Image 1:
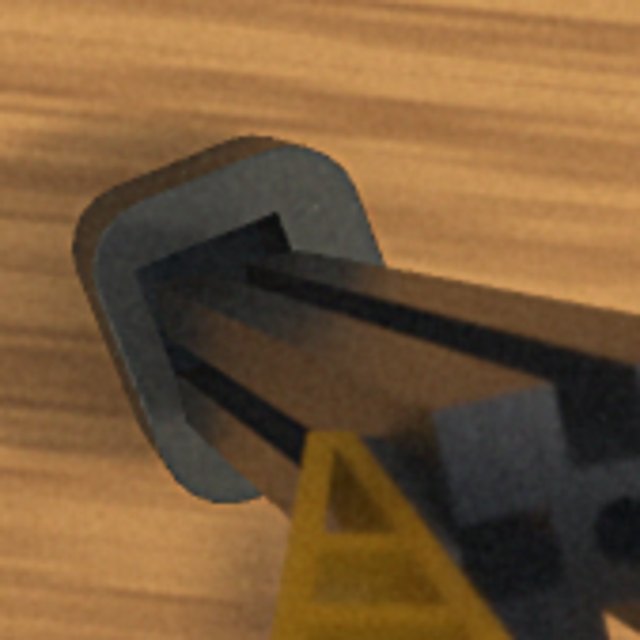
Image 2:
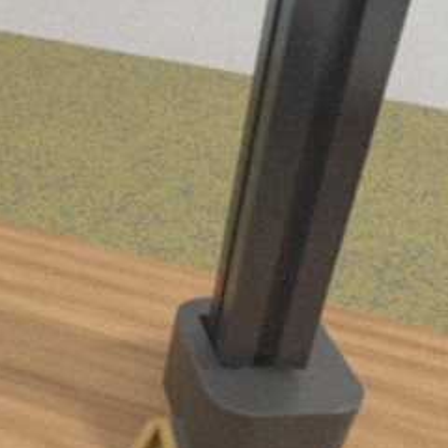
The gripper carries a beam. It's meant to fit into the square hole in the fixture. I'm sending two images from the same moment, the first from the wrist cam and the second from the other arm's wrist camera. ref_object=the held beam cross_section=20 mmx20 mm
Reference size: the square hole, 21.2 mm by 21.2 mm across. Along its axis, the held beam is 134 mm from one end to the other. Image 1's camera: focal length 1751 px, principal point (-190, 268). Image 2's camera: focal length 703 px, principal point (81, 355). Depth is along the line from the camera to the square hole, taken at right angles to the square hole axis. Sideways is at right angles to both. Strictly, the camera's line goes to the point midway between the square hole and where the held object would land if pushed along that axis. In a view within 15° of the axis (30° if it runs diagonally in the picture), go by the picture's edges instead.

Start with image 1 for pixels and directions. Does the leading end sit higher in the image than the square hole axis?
No

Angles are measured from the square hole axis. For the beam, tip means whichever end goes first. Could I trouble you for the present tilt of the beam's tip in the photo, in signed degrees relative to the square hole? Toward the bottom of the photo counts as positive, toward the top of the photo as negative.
+5.1°

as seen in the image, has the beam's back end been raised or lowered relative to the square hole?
it's been raised.

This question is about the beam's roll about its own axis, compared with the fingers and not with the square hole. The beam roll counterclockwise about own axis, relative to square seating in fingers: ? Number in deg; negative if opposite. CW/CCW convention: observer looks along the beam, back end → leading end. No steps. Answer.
14.3

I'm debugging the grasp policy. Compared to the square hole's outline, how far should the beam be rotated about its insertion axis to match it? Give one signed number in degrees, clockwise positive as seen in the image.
-8.8°

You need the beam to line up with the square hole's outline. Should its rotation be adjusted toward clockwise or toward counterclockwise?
It should be adjusted toward counterclockwise.

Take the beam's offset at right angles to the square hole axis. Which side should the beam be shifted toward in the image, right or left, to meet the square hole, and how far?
Left, 1.1 mm
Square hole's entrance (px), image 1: (232, 310)
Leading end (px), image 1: (241, 337)
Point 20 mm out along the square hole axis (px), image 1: (265, 336)
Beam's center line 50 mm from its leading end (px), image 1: (322, 377)
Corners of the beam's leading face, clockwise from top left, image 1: (154, 283), (297, 250), (329, 390), (186, 423)
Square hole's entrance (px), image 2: (249, 338)
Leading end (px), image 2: (254, 344)
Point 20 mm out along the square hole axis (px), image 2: (269, 270)
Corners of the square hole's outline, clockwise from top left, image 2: (197, 314), (275, 313), (306, 365), (221, 367)
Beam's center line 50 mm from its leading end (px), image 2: (302, 137)
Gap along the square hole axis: 1.3 mm
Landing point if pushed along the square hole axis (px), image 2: (253, 348)
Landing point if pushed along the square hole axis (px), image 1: (239, 335)
